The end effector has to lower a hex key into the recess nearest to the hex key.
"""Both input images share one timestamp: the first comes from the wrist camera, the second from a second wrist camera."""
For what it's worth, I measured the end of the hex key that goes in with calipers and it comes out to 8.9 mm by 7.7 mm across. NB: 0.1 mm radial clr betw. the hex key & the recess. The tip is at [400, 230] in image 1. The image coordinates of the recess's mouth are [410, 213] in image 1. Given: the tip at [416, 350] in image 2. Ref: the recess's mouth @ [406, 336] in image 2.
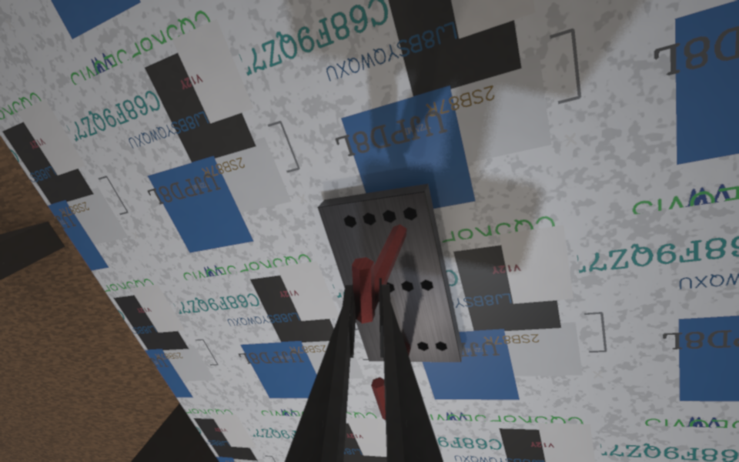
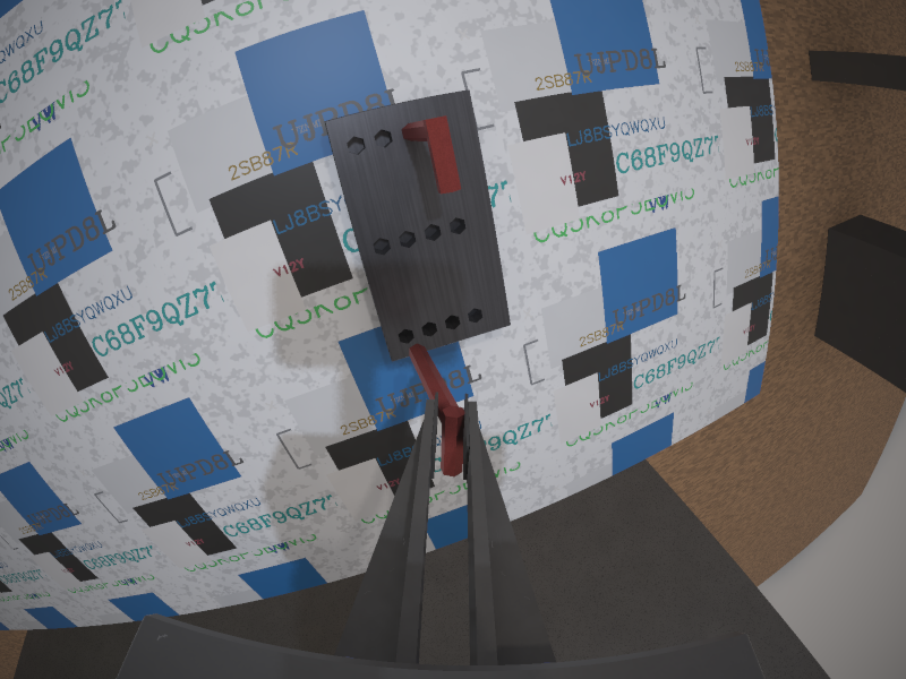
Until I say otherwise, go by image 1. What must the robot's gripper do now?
Tilt the hex key's tail end 3° towards the camera, pivoting on its tip. Roll it 14° counterclockwise, as seen from its tail end. Shift the hex key 1 mm right and 2 mm towards the camera. Then slide it straight in.
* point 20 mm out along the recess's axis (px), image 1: [403, 228]
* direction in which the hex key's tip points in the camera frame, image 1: [0.29, -0.49, 0.82]
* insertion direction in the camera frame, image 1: [0.27, -0.45, 0.85]
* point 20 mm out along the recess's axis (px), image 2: [412, 352]
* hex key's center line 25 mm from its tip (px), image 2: [428, 372]
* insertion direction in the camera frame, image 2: [-0.26, -0.42, 0.87]
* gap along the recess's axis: 21 mm
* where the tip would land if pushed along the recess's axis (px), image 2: [409, 334]
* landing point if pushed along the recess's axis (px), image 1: [407, 215]
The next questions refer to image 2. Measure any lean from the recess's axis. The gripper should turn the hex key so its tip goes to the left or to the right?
So the tip goes to the right.
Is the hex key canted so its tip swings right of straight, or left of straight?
Left
